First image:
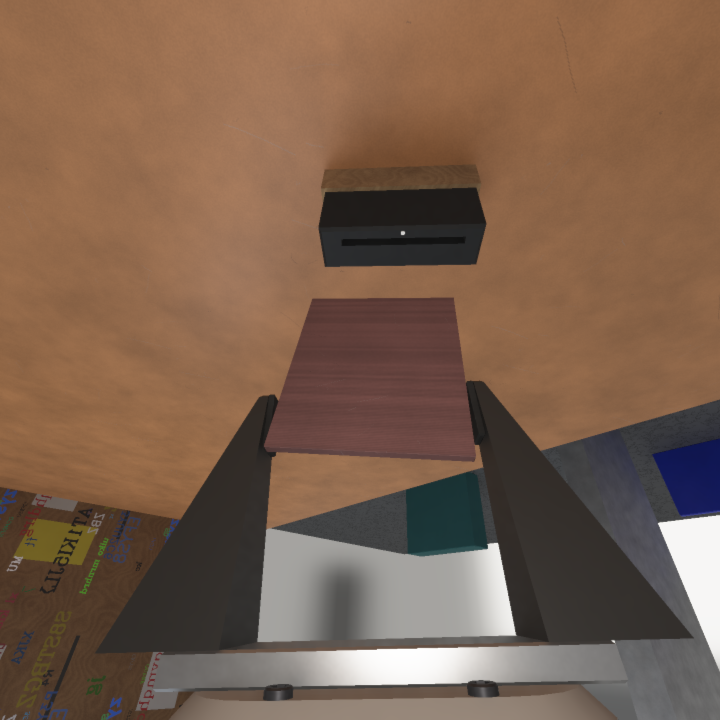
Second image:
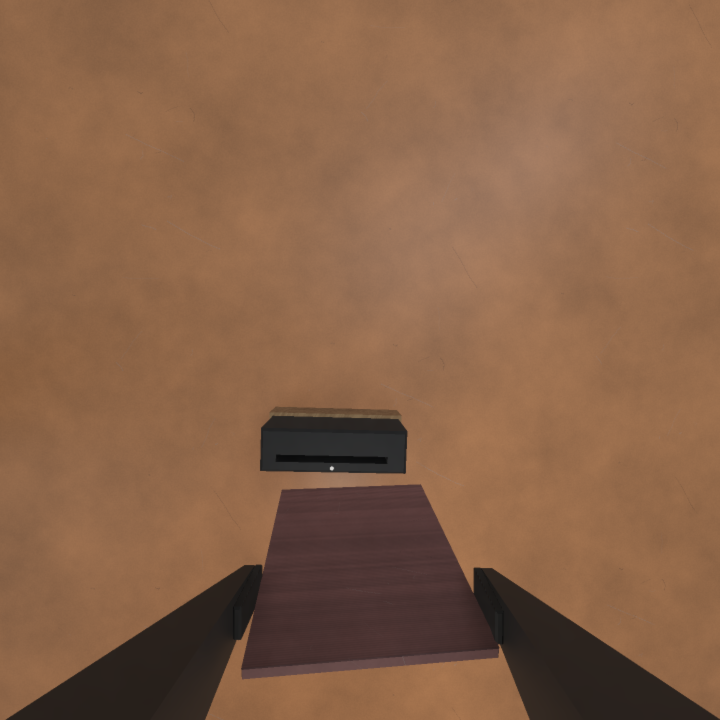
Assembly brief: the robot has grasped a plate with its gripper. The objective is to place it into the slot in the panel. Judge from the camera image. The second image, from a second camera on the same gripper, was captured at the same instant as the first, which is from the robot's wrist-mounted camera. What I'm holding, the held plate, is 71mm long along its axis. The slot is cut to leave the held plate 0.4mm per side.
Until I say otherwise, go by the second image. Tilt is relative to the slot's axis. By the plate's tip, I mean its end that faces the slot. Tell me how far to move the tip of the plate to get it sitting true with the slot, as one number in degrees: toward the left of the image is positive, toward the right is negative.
-2°
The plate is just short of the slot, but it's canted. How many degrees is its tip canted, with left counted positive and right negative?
+2°
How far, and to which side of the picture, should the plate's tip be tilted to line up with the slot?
2° to the right
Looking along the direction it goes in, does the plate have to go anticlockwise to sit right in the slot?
No
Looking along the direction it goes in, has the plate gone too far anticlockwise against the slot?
Yes
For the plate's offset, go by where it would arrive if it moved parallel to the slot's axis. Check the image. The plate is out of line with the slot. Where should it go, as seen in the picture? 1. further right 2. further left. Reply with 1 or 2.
2
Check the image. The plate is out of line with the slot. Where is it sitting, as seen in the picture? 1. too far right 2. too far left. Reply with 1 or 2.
1
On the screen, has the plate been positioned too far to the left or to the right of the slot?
It has been positioned too far to the right.
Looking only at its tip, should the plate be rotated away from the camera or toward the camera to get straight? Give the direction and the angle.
Away from the camera, 9°
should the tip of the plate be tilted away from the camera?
yes
